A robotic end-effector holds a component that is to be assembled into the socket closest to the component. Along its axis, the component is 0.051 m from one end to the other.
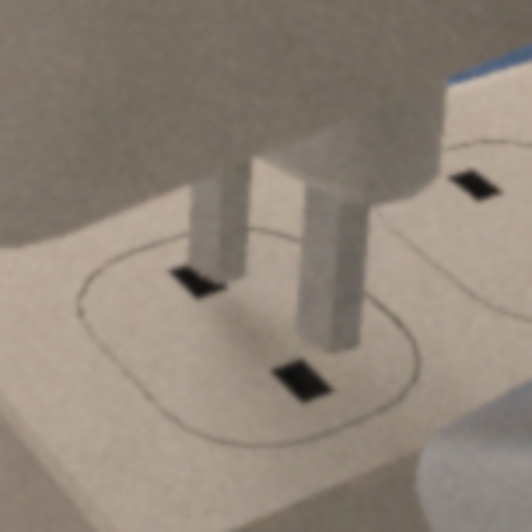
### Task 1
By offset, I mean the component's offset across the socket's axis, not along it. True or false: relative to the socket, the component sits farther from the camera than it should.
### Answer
False

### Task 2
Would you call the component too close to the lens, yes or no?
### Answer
Yes

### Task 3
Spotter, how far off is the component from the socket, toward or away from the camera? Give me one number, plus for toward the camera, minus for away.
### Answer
+3.2 mm

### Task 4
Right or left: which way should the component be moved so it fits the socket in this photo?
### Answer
left

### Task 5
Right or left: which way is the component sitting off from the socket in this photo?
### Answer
right

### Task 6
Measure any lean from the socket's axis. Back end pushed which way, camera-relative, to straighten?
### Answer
Toward the camera.

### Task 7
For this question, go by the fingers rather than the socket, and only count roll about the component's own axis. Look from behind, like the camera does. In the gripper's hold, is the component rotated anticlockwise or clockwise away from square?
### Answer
It's rotated anticlockwise by 3 degrees.

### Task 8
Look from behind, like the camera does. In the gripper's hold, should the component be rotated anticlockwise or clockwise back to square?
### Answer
It should be rotated clockwise by 3 degrees.

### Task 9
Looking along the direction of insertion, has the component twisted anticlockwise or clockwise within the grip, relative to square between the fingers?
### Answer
anticlockwise
